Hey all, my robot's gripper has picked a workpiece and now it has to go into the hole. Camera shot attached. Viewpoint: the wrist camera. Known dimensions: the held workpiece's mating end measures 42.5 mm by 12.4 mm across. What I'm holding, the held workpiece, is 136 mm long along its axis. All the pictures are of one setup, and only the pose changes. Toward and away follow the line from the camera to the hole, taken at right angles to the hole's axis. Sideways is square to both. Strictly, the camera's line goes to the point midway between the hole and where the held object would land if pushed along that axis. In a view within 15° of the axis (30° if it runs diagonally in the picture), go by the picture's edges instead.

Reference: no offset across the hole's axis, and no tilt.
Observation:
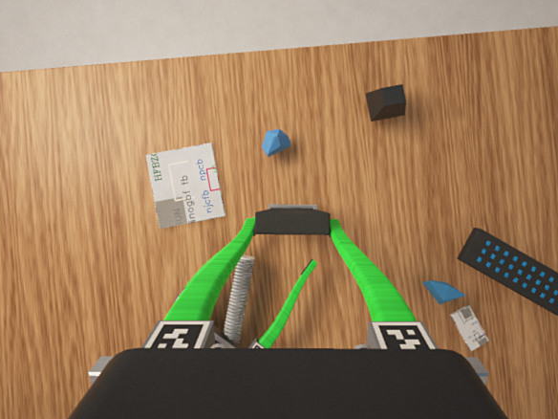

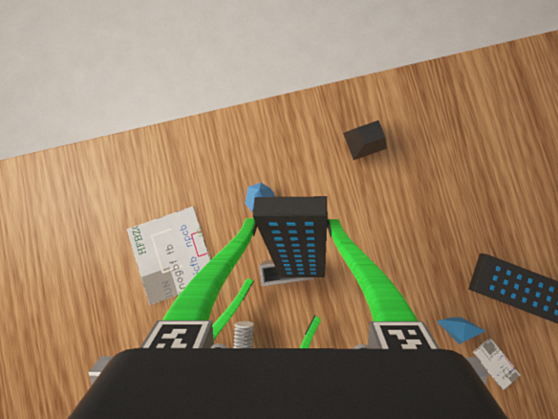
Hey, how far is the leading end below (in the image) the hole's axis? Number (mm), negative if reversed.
-2.1
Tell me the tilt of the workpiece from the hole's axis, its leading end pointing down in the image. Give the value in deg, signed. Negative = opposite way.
+23
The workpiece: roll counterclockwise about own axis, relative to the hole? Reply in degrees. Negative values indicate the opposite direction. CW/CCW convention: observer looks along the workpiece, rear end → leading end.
-8
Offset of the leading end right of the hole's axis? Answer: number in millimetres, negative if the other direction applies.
+15.8

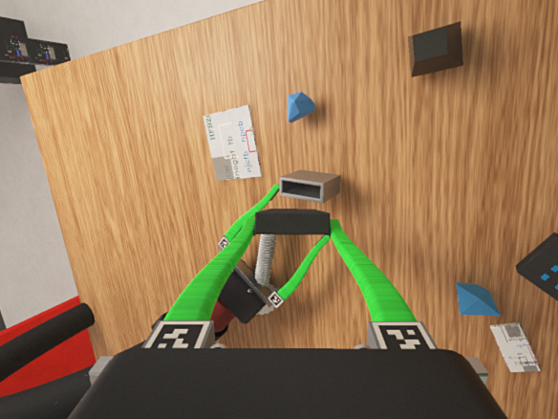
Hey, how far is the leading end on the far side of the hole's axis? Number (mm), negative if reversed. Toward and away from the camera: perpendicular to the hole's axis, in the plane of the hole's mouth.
+12.9
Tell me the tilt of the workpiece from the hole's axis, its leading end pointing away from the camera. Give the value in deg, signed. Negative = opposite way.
+34
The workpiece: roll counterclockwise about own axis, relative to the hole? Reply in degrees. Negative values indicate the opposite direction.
+5
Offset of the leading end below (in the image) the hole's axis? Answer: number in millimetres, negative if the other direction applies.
+18.8
